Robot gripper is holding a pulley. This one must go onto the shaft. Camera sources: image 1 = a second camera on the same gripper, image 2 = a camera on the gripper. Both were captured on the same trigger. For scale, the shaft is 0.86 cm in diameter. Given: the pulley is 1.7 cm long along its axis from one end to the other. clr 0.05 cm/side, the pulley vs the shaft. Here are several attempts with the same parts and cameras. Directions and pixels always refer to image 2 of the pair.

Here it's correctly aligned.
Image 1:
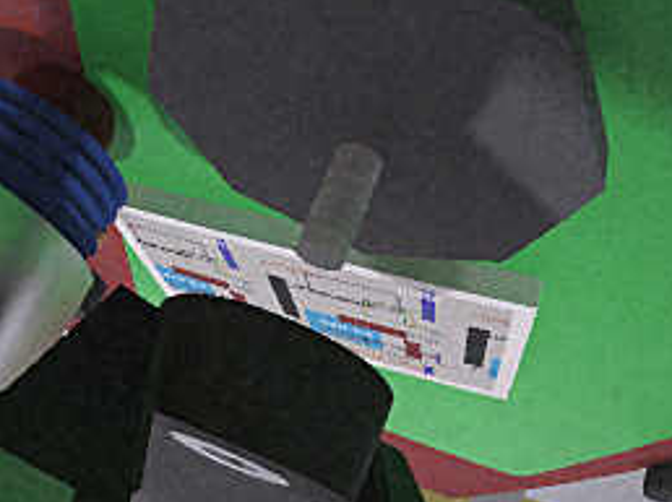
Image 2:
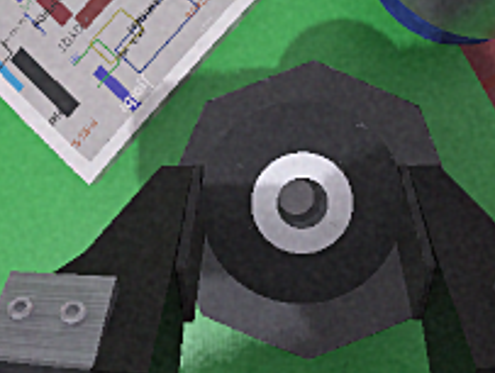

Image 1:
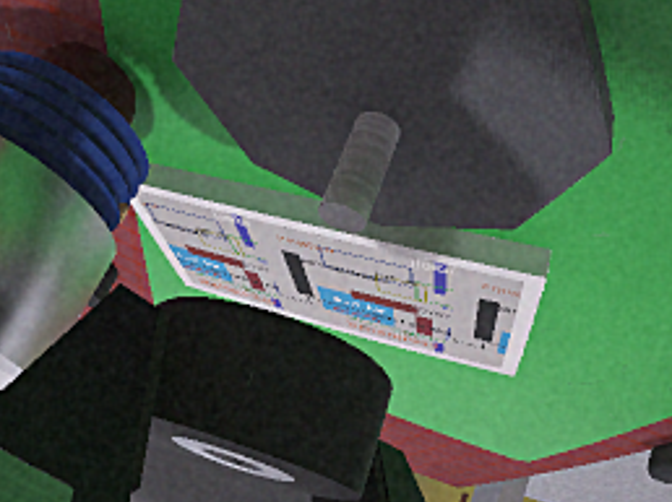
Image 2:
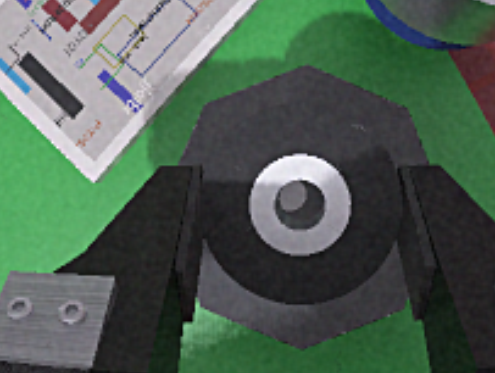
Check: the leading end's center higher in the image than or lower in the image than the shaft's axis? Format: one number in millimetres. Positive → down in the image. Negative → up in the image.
0
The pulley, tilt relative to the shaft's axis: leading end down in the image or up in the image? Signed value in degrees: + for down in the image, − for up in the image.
-2
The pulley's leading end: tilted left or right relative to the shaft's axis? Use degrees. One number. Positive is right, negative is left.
4
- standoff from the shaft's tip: 27 mm

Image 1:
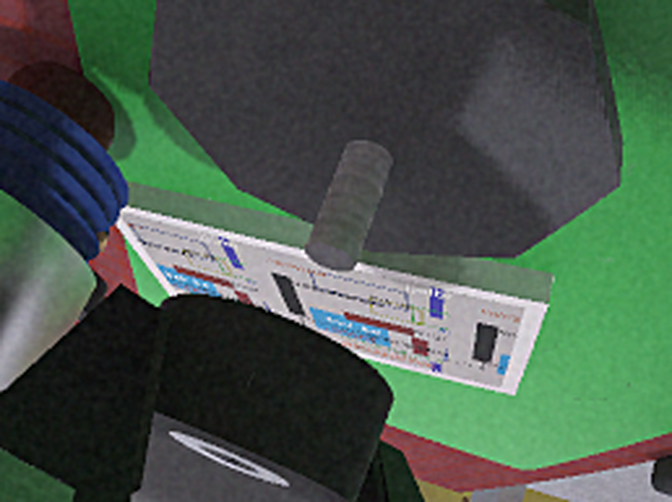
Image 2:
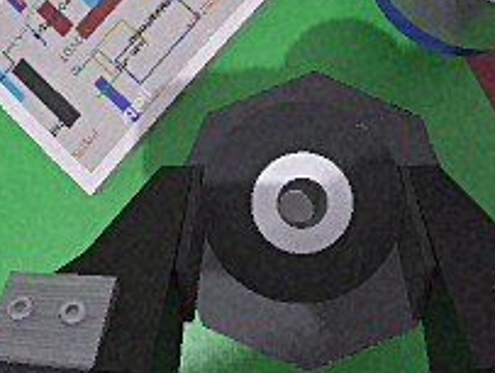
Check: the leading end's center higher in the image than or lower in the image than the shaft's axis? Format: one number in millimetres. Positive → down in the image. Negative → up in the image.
-3
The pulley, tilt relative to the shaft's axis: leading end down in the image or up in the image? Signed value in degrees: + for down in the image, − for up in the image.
0
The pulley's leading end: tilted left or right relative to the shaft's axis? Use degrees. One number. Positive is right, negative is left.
-1
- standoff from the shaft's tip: 17 mm
